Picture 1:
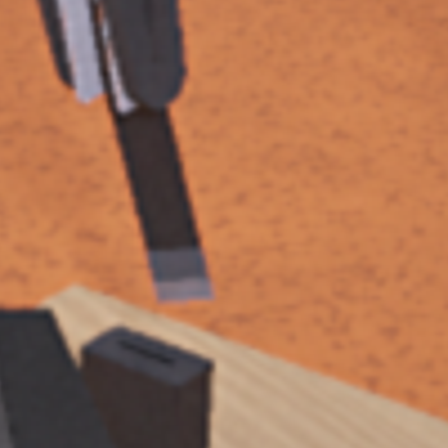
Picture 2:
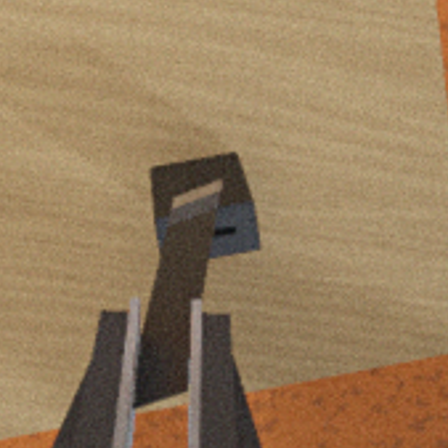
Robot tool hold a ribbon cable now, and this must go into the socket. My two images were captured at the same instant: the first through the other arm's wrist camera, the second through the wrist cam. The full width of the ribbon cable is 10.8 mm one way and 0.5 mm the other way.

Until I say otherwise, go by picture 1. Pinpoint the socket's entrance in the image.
(146, 352)

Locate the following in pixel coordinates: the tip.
(186, 300)

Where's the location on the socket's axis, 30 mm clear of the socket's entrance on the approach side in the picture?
(149, 190)

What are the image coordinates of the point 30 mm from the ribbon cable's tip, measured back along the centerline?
(147, 143)

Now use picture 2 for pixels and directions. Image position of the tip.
(197, 190)

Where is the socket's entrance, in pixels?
(208, 235)

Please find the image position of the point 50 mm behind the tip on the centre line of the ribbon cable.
(161, 368)

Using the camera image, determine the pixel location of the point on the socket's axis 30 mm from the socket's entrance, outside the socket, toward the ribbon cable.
(223, 311)

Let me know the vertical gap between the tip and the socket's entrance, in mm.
4.8 mm

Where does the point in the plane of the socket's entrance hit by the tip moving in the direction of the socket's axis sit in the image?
(195, 180)

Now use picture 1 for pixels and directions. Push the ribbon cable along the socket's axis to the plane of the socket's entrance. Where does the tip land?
(185, 324)

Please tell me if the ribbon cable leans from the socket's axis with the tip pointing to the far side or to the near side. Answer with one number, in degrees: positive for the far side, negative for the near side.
-2

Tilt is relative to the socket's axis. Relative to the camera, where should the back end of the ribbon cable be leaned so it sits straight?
Toward the camera

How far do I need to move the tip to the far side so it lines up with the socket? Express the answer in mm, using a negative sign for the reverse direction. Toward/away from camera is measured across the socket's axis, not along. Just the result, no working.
-10.6

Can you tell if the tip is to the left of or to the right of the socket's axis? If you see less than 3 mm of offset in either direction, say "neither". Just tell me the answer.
Right

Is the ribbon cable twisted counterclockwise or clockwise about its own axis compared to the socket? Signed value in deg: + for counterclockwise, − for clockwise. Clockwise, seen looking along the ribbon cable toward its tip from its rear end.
+18

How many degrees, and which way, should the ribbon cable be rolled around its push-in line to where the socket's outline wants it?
18° clockwise.

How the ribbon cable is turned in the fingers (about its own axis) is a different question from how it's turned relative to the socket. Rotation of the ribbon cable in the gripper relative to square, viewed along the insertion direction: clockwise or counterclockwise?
Counterclockwise

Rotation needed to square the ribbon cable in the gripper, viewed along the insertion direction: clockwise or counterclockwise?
Clockwise
